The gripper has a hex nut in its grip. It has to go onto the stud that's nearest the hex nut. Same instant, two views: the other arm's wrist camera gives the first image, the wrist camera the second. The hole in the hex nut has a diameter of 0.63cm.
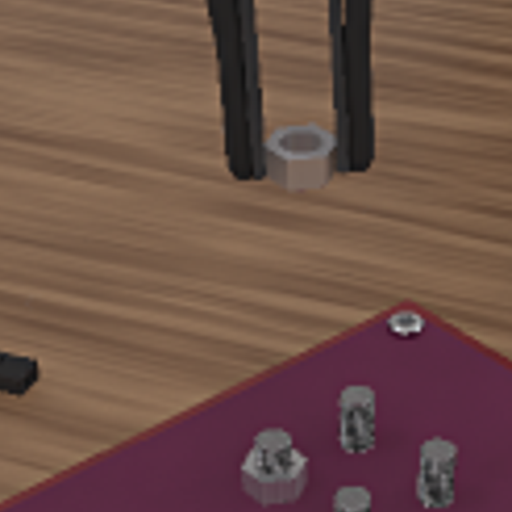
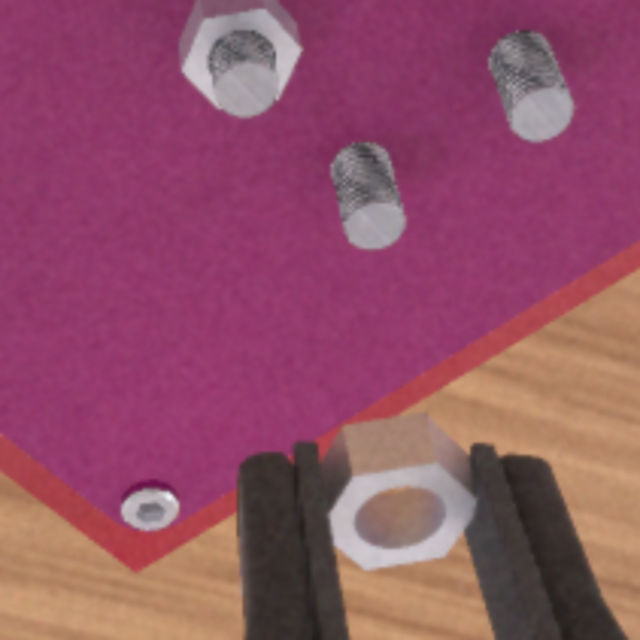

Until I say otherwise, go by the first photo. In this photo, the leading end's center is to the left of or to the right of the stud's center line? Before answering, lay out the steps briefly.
Leading end at (301, 174), stud at (273, 439)
Gap along the axis ≈ 48.1 mm
Pushed straight on, it lands at (306, 438)
Its miss has a component of 32.8 px to the right
Scale that way ≈ 5.99 px/mm
Offset = 32.8 / 5.99 = 5.5 mm
Final answer: right
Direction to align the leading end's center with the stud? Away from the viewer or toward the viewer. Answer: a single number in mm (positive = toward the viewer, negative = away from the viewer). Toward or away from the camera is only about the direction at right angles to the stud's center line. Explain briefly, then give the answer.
The first photo: leading end at (301, 174), stud at (273, 439)
The second photo: leading end at (387, 464), stud at (246, 90)
Let g be the gap along the axis, d the offset away from the first photo's camera, and s the offset to the right in the first photo
s ≈ 5.5 mm
In the first photo it looks 38.2 mm out along the axis: 0.8 g + 0.61 d - 0.01 s = 38.2
In the second photo it looks 26.7 mm out along the axis: 0.54 g - 0.83 d + 0.13 s = 26.7
Solving: g = 47.9 mm, d = -0.1 mm
Final answer: -0.1
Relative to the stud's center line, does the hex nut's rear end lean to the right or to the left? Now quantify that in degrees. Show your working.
Leading end at (301, 174)
10 mm back along its center line: (301, 110)
If it were straight, that would be at (300, 109)
The difference has a component of 1.3 px to the right
At about 7.02 px/mm, that's 1.3 / 7.02 = 0.2 mm
Its rear end leans asin(0.2 / 10) = 1° that way, so its leading end points to the left
Final answer: 1° right
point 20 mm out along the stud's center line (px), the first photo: (269, 337)
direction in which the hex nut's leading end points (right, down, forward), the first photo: [0.02, 0.72, 0.69]
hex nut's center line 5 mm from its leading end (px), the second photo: (399, 517)
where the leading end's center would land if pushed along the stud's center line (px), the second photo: (307, 87)
